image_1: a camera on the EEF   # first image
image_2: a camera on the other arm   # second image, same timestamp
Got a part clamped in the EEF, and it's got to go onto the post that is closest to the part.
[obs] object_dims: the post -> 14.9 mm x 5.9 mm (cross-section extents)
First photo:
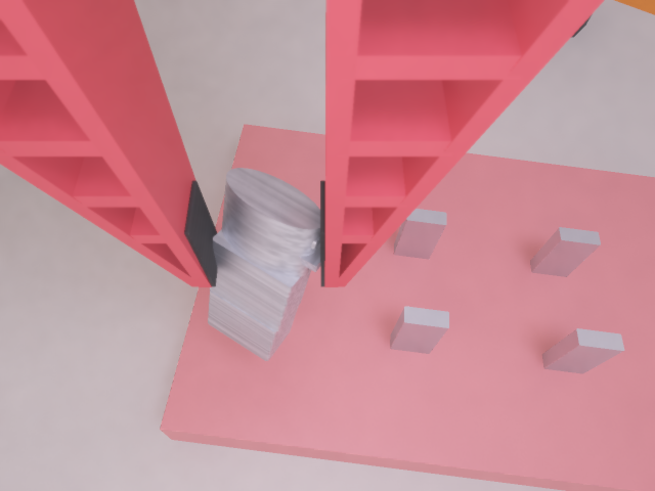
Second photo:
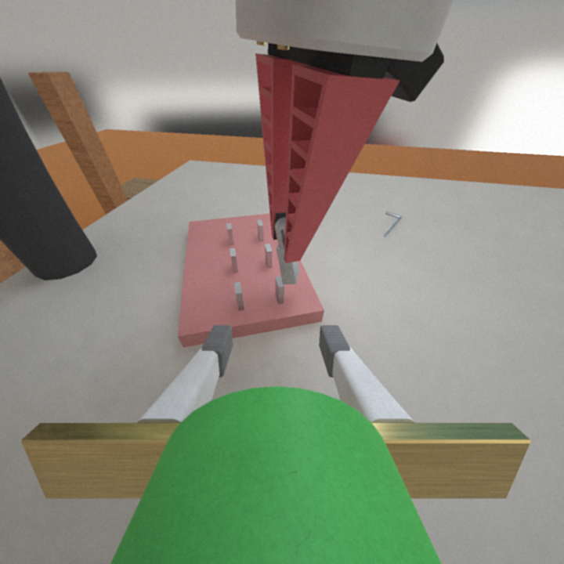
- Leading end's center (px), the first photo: (249, 327)
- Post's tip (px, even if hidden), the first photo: (253, 294)
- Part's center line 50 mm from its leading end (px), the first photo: (270, 220)
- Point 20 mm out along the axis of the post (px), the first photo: (248, 264)
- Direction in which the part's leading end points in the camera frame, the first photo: [-0.22, 0.61, 0.76]
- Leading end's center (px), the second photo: (291, 277)
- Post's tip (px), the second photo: (279, 281)
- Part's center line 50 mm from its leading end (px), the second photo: (283, 231)
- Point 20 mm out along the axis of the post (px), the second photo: (280, 265)
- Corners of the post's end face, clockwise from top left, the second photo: (275, 276), (280, 275), (284, 286), (278, 287)
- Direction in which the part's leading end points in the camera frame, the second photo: [0.17, 0.78, 0.61]
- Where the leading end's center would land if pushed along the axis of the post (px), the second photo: (291, 278)
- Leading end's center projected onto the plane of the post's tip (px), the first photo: (249, 329)
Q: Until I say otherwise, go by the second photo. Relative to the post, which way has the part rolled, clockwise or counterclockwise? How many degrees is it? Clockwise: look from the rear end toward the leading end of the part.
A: Clockwise, 24 degrees
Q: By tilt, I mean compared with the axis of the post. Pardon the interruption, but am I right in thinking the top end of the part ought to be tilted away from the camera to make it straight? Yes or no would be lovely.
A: No
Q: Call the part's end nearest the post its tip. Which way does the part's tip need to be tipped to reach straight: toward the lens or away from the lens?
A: Away from the lens, by 5°.
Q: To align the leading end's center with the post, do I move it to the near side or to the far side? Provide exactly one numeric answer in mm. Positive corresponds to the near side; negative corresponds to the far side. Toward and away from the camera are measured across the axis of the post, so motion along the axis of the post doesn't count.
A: 4.5
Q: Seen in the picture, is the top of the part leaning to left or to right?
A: left
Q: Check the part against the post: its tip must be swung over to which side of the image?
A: Left
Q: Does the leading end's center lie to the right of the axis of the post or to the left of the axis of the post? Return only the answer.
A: Right
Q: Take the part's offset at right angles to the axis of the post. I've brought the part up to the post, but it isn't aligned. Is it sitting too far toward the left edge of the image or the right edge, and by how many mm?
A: The right edge, 11.3 mm
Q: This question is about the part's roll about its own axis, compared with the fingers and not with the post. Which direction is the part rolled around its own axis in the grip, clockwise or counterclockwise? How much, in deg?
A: Clockwise, 29 degrees
